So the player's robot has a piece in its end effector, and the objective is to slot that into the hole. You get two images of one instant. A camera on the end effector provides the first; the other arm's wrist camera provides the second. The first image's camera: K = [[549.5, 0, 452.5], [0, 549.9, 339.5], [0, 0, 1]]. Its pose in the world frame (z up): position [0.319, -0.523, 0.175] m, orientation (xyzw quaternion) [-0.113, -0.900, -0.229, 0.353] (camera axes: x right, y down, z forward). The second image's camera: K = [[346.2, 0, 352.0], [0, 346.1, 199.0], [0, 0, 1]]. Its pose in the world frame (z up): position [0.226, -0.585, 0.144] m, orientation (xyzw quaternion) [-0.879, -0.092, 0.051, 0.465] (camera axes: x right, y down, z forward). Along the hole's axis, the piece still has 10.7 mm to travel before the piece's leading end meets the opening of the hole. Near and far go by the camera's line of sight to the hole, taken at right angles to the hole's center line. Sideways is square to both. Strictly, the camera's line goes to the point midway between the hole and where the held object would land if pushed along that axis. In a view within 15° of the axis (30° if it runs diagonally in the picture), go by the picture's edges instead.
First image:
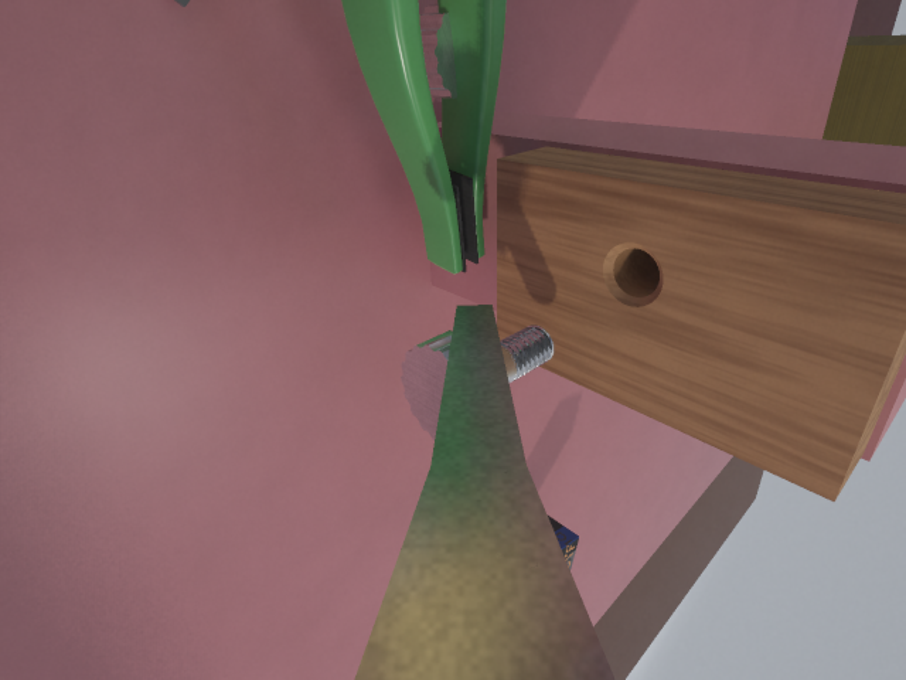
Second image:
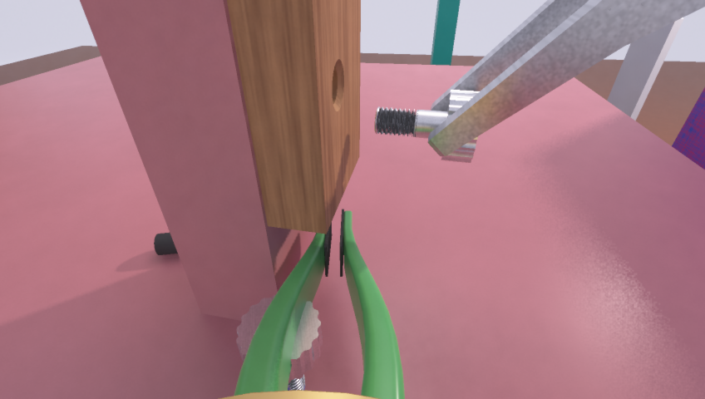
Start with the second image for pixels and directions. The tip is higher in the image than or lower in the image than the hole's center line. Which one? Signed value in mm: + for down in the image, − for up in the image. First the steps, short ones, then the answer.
Tip at (376, 120), hole at (338, 85)
Gap along the axis ≈ 10.7 mm
Pushed straight in, it lands at (352, 118)
Its miss has a component of 31.2 px down in the image
Scale that way ≈ 2.62 px/mm
Offset = 31.2 / 2.62 = 11.9 mm
Final answer: 11.9
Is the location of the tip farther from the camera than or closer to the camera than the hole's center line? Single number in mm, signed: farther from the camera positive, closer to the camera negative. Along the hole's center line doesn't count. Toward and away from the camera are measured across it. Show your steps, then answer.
The second image: tip at (376, 120), hole at (338, 85)
The first image: tip at (539, 343), hole at (631, 275)
Let g be the gap along the axis, d the offset away from the second image's camera, and s the offset downward in the second image
s ≈ 11.9 mm
In the second image it looks 17.3 mm out along the axis: 0.97 g + 0.24 d - 0.01 s = 17.3
In the first image it looks 31.9 mm out along the axis: 0.58 g + 0.71 d + 0.4 s = 31.9
Solving: g = 10.7 mm, d = 29.5 mm
Final answer: 29.5
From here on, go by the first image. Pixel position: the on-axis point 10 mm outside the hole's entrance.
(610, 287)
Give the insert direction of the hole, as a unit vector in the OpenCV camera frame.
[0.72, -0.36, 0.58]
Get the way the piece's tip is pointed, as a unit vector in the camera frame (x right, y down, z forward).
[0.72, -0.34, 0.61]
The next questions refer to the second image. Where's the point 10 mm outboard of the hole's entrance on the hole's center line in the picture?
(366, 87)
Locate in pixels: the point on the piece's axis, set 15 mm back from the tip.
(411, 123)
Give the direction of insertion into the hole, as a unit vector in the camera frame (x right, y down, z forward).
[-0.98, -0.11, 0.18]
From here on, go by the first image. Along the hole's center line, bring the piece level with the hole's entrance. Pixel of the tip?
(561, 330)
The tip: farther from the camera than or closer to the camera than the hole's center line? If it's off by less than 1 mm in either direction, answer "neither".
Farther
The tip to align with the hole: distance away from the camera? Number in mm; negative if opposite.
-31.6
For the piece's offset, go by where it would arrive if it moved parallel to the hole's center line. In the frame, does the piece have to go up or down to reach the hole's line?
It has to go up in the frame.
